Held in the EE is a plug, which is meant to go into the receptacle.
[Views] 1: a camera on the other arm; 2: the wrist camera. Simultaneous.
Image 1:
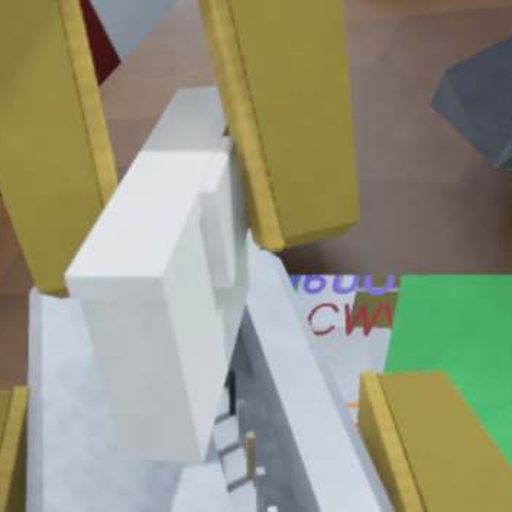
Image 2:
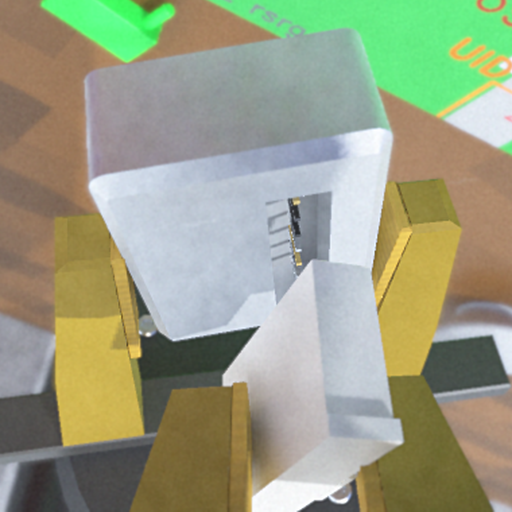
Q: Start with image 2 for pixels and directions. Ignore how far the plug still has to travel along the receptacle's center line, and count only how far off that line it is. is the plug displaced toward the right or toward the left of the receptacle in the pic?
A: toward the left
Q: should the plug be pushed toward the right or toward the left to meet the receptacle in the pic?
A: toward the right
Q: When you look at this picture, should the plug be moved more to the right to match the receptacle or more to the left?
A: right
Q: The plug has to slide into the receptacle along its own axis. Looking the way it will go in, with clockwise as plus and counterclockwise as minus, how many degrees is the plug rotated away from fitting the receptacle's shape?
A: +22°
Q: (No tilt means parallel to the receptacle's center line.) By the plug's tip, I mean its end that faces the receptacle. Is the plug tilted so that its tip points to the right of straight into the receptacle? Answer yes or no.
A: yes
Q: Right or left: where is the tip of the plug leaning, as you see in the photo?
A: right
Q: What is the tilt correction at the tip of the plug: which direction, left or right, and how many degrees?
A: Left, 6°
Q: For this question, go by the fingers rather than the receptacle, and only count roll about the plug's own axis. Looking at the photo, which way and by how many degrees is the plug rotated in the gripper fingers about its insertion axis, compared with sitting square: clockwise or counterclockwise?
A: clockwise, 22°
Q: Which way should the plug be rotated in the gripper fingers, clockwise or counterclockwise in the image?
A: Counterclockwise
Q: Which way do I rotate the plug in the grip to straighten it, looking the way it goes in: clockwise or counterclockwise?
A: counterclockwise
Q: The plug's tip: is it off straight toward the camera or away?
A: Away, by 5°.
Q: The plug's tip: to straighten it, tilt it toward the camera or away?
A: Toward, by 5°.
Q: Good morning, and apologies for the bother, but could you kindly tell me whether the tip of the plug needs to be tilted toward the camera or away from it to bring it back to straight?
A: Toward
